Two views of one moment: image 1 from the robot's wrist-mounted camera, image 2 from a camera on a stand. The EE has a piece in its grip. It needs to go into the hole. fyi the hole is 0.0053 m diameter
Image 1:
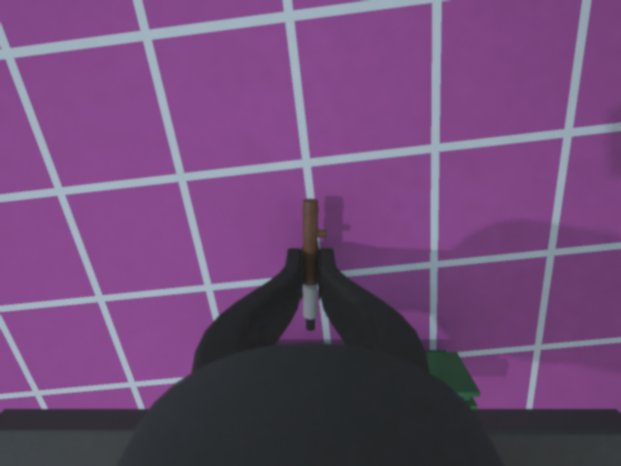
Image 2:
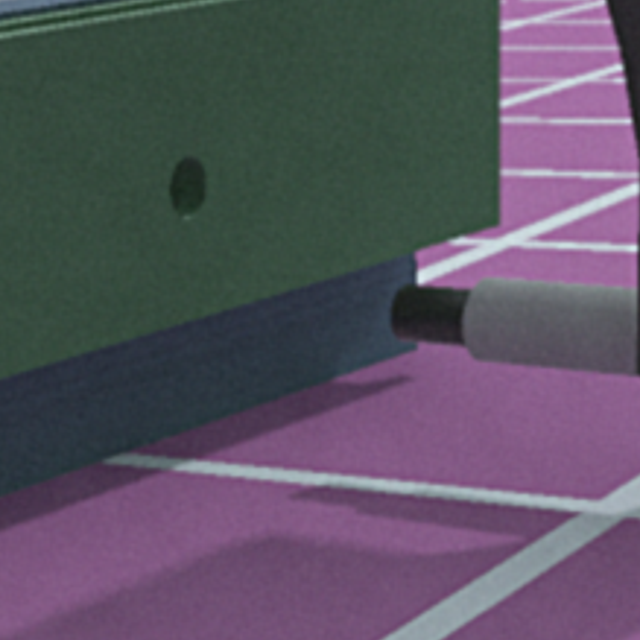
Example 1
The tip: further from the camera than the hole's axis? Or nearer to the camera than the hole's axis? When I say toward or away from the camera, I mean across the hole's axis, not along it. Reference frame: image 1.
Further

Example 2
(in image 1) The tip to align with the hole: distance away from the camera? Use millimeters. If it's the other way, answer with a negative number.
-11.2

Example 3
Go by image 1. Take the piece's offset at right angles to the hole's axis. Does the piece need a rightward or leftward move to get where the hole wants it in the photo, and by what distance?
Rightward, 11.3 mm

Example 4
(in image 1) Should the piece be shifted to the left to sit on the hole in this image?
No
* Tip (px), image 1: (310, 328)
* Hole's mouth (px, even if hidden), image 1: (333, 368)
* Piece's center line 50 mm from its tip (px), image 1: (310, 232)
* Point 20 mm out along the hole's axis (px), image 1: (334, 332)
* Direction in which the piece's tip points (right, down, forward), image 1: [0.00, 0.94, 0.35]
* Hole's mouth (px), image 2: (188, 187)
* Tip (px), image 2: (404, 312)
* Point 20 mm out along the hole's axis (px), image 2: (395, 198)
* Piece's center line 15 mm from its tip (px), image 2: (567, 326)
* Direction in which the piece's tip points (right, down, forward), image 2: [-0.72, -0.13, 0.69]
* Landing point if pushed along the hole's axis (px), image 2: (264, 300)
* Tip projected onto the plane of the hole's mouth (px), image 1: (310, 351)

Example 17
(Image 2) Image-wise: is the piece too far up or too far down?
Too far down

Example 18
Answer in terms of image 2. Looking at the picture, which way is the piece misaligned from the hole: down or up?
Down
